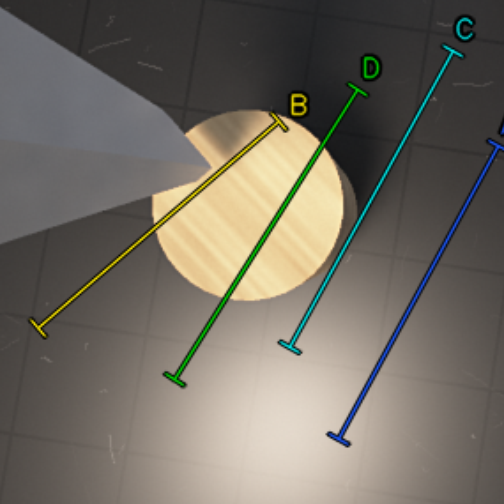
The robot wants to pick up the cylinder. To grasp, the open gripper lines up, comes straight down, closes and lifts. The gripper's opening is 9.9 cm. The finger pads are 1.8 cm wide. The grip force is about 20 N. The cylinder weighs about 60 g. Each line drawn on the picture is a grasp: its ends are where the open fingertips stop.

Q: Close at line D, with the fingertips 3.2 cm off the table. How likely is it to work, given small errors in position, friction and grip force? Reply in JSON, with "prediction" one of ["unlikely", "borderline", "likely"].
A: {"prediction": "likely"}
